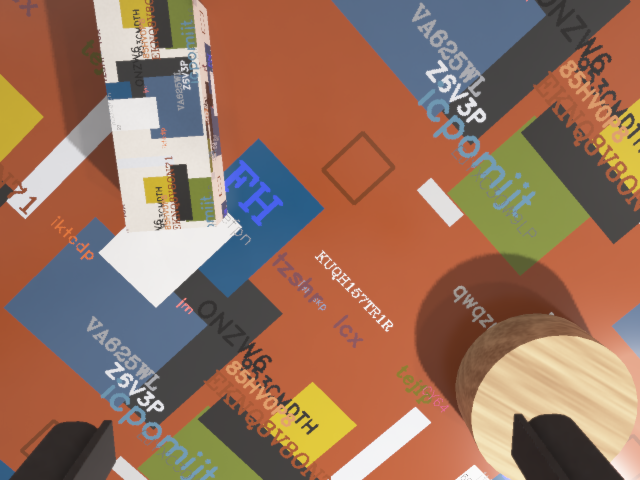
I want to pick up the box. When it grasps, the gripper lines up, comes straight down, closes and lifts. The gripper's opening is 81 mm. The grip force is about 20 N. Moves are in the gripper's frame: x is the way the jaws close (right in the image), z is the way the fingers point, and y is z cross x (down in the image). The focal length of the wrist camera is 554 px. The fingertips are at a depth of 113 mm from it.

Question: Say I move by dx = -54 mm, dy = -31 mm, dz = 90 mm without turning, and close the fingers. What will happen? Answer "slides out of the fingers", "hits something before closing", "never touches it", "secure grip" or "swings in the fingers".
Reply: secure grip

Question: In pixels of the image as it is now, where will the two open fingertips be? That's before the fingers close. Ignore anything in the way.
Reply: (39, 217) and (271, 215)

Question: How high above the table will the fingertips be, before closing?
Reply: 4 mm
